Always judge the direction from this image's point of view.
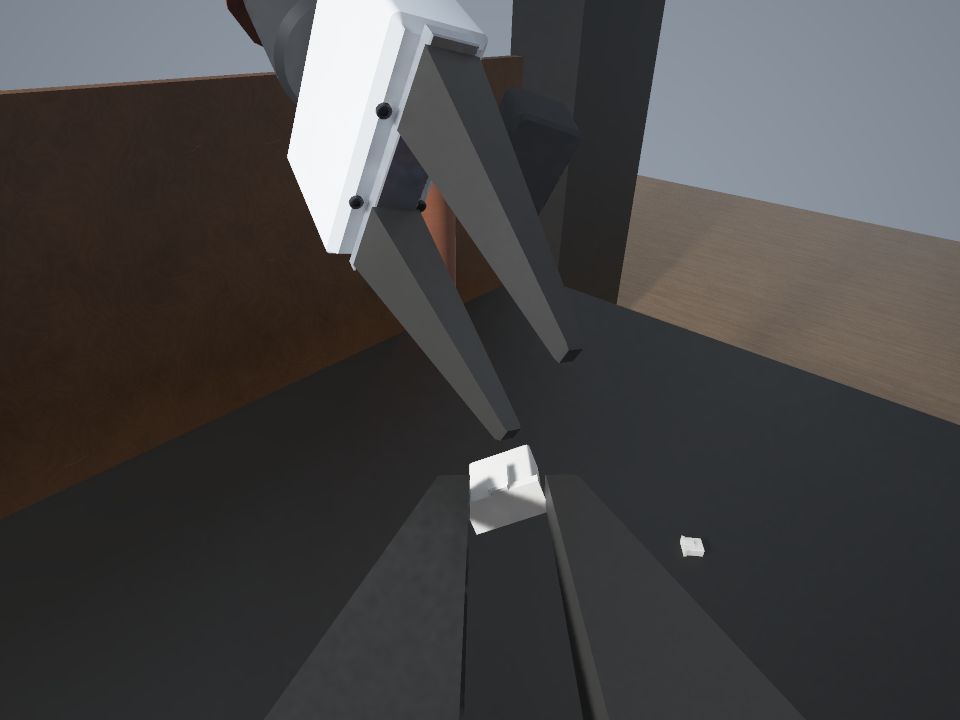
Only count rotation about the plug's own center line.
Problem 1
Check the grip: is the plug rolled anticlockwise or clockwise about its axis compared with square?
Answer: Anticlockwise
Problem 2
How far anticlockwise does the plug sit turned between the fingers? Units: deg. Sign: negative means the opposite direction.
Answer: 21
